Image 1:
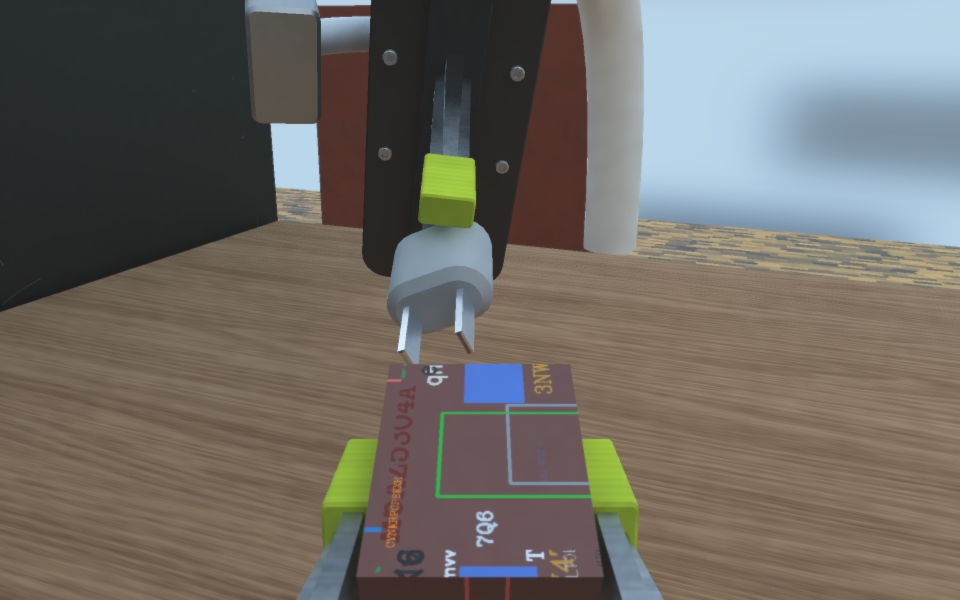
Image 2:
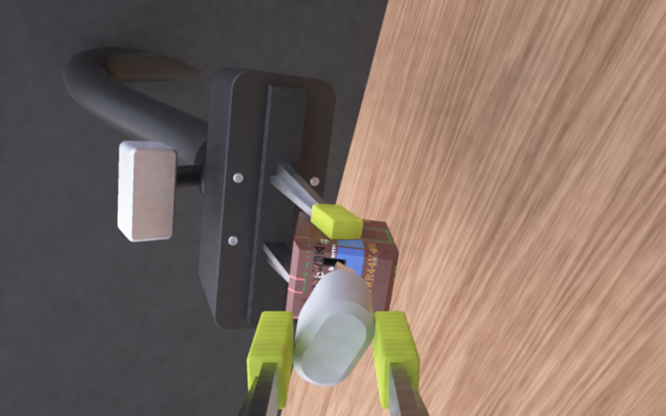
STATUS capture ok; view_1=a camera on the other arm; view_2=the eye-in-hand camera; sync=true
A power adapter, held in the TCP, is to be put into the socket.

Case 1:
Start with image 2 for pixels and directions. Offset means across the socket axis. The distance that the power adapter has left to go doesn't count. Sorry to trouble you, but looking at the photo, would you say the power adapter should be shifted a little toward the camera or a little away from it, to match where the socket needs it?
away

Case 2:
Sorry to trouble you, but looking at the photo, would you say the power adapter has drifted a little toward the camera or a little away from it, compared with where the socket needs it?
toward

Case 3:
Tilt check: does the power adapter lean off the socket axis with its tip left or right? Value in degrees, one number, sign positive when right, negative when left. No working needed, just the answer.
2

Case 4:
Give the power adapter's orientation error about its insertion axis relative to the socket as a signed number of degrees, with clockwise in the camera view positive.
23°

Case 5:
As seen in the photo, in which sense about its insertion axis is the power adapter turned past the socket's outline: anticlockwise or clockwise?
clockwise

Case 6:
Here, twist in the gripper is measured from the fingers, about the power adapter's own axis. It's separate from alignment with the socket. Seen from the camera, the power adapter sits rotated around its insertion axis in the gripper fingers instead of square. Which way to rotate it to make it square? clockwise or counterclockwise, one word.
counterclockwise

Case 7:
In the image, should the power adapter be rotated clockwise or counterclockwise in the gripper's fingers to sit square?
counterclockwise
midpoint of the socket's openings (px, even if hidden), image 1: (463, 417)
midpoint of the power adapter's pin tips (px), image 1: (435, 353)
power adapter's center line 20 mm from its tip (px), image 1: (440, 293)
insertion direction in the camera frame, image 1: [0.00, 0.59, -0.81]
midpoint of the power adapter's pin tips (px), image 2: (334, 283)
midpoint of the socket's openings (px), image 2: (332, 279)
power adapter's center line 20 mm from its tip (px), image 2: (334, 312)
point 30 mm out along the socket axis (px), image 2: (333, 319)
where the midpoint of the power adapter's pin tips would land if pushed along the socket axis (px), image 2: (333, 263)
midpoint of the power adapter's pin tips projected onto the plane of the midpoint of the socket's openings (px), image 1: (430, 416)

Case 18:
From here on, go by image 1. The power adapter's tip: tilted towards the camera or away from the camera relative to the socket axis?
away
